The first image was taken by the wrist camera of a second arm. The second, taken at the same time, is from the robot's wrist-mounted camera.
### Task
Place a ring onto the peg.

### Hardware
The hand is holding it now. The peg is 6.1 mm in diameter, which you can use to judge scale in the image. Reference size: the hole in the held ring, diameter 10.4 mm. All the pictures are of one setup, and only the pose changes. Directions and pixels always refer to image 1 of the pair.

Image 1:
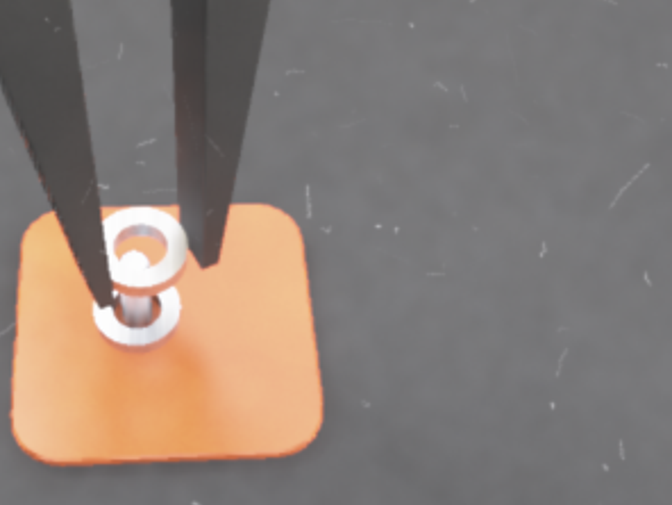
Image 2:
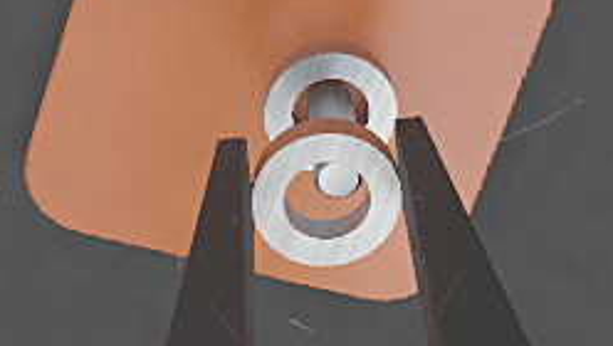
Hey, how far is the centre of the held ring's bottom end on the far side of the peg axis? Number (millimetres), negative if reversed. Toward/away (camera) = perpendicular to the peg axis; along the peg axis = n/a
+1

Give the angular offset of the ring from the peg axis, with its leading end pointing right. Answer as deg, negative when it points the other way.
-1

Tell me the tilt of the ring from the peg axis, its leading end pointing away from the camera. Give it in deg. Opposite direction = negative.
0

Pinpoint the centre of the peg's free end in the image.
[133, 262]

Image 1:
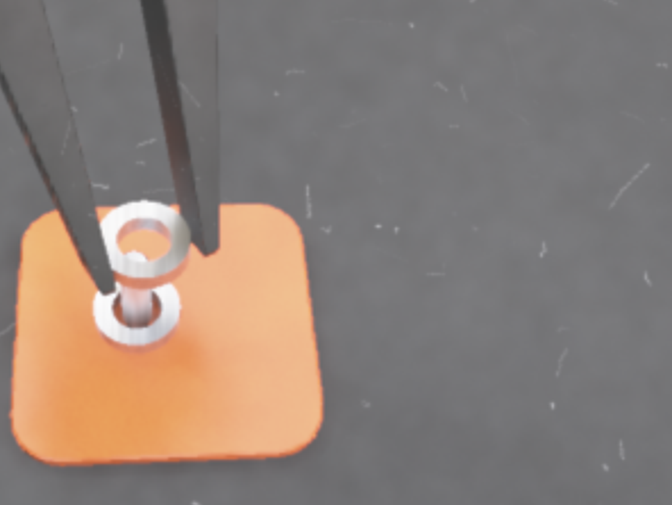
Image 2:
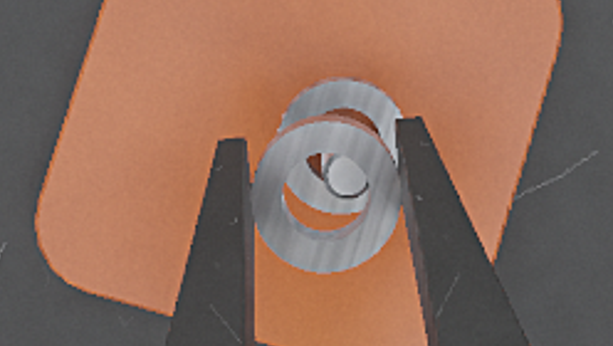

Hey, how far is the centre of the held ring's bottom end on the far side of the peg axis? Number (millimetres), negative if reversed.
+2

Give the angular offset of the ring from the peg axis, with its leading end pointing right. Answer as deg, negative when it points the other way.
-1

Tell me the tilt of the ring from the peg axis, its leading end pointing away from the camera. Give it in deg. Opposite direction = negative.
-2

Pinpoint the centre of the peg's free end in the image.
[133, 262]

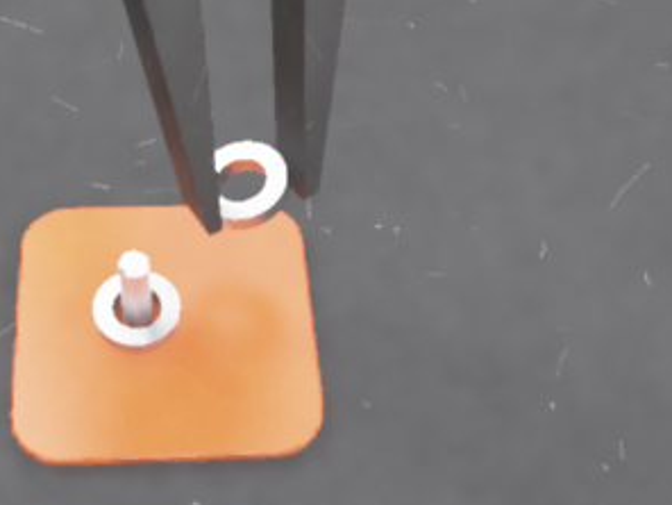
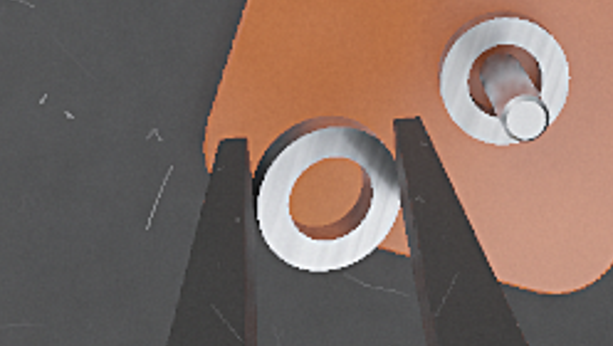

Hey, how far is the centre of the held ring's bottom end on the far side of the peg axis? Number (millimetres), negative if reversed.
+15

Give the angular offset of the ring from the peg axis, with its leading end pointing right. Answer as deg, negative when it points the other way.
+15

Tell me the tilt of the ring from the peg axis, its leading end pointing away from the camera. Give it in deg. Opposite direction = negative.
+3

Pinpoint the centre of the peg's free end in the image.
[133, 262]

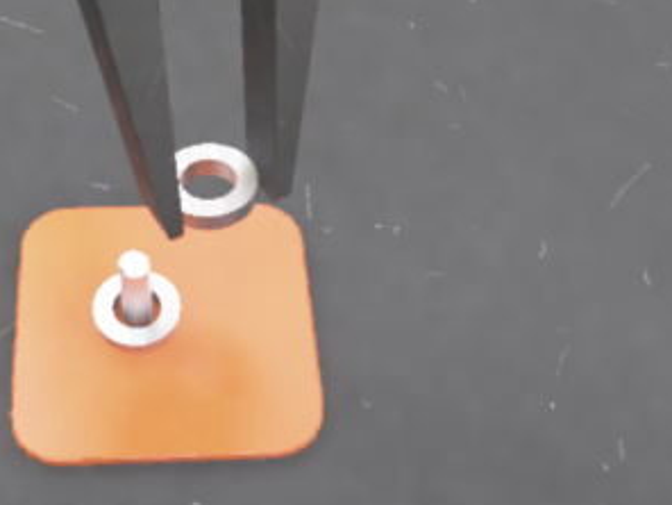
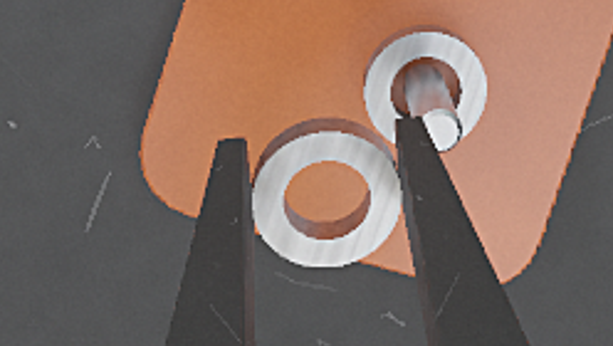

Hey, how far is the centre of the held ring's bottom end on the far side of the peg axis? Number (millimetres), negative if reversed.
+6

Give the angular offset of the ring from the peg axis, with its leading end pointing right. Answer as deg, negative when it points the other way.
+2

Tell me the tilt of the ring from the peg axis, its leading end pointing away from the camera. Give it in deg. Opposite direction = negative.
-6

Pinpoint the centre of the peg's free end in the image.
[133, 262]

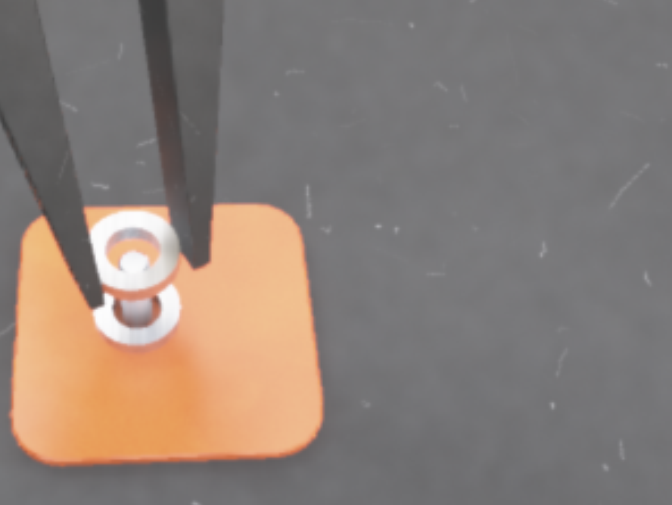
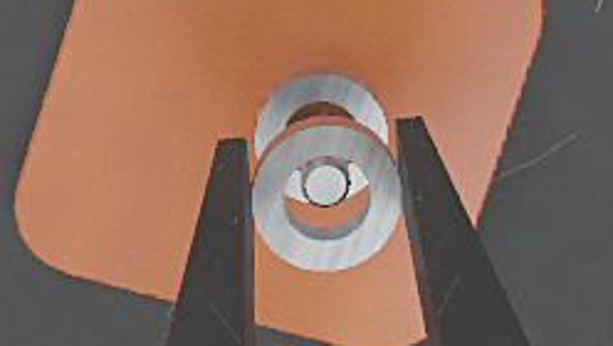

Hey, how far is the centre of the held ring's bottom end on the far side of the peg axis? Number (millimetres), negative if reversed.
0

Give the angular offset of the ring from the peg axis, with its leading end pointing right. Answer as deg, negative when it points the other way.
0

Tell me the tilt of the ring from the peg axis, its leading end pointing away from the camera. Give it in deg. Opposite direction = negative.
0

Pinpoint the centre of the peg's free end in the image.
[133, 262]

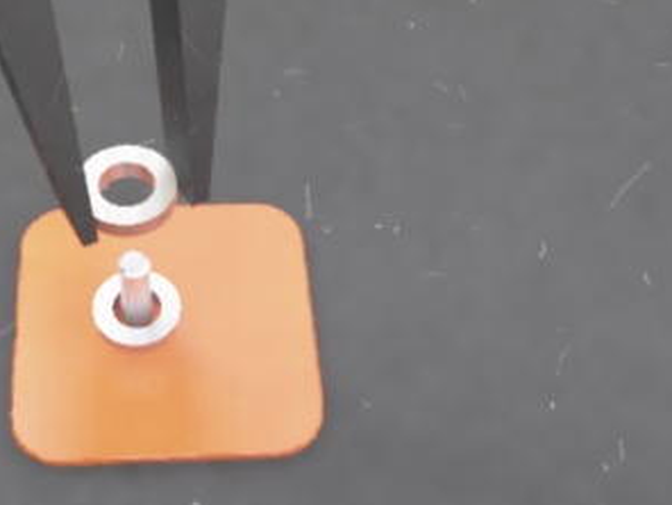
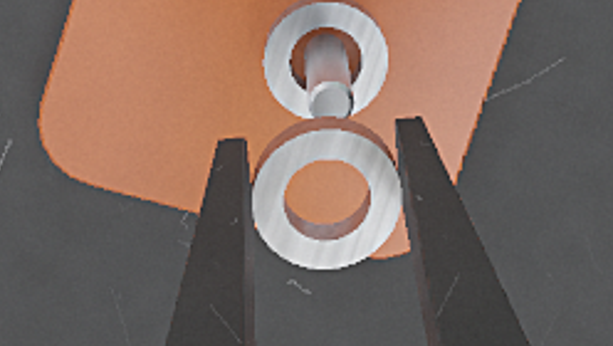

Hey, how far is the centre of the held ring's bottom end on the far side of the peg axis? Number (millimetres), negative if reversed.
+5

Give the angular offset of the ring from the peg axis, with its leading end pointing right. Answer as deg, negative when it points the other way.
+1

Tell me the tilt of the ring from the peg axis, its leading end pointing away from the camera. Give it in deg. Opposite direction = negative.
-1

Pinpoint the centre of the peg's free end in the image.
[133, 262]
